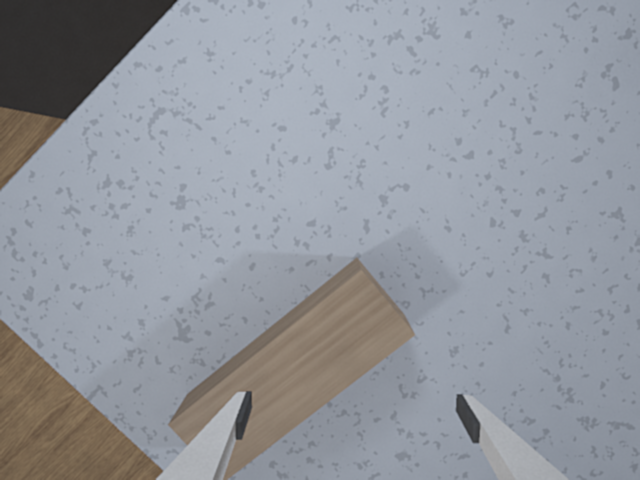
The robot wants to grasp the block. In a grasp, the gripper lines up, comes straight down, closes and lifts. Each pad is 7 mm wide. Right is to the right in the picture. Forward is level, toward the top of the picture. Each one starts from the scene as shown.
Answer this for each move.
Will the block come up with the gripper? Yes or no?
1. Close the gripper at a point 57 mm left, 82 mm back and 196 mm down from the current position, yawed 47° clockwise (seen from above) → No
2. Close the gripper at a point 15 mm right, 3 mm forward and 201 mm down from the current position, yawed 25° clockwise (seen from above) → No
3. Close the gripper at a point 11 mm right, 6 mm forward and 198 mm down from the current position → No
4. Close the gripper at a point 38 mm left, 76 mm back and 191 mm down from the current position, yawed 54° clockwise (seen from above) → Yes
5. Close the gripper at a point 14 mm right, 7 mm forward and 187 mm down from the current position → No
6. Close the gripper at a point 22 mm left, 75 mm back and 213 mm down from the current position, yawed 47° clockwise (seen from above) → No
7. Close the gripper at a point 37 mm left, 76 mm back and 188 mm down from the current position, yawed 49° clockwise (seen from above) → Yes
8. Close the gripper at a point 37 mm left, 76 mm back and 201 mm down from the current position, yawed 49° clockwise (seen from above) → Yes
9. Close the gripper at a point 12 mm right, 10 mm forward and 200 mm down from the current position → No
